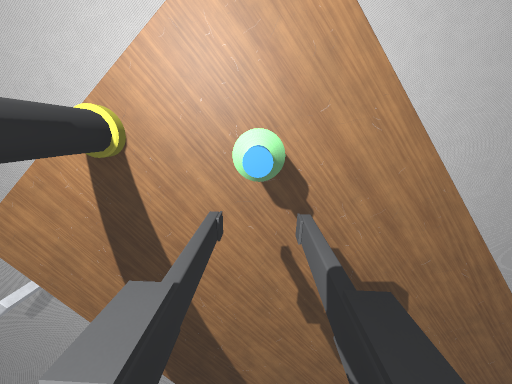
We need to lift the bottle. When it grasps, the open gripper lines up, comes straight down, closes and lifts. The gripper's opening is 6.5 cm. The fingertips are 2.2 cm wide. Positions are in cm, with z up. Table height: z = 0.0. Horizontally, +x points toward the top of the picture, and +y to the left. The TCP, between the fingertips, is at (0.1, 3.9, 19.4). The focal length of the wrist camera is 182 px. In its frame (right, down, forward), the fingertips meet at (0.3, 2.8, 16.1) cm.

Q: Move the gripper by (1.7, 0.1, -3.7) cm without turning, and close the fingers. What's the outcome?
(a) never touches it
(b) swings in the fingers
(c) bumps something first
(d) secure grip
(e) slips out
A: a

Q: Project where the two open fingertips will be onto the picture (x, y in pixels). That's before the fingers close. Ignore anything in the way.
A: (228, 191) and (290, 193)

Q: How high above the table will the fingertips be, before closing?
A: 15.7 cm
